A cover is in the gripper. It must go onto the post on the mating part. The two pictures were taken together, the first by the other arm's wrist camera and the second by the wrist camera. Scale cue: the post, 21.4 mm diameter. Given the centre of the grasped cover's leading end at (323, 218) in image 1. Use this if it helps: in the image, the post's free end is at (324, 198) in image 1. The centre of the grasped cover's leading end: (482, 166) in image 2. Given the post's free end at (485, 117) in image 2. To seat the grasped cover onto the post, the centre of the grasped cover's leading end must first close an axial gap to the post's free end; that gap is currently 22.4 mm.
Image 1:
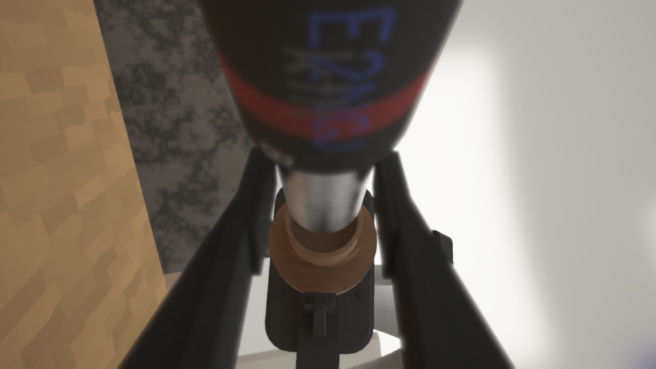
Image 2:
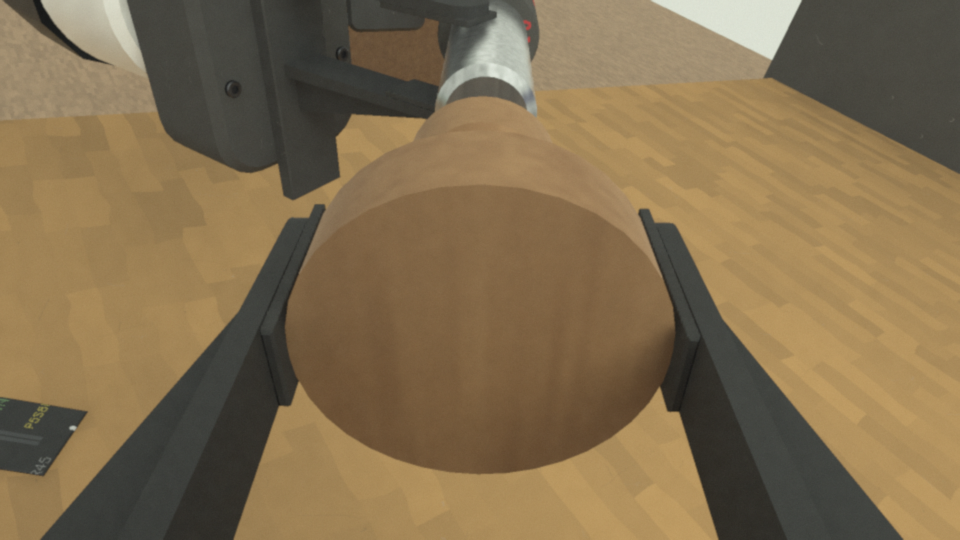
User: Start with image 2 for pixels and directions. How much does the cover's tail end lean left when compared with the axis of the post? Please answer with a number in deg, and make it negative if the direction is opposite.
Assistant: -1

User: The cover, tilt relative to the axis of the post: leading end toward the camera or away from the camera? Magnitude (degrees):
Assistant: 0 degrees

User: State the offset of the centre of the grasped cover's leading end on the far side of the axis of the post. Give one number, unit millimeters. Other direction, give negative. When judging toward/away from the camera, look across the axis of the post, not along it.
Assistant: 0.0
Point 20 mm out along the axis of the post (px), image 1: (323, 215)
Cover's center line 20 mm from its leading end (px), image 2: (481, 226)
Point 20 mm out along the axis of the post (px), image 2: (484, 161)
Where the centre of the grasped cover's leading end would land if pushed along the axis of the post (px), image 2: (484, 117)
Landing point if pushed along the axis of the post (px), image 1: (324, 199)

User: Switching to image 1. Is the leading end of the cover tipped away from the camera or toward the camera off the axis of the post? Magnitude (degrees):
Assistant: 1 degree toward
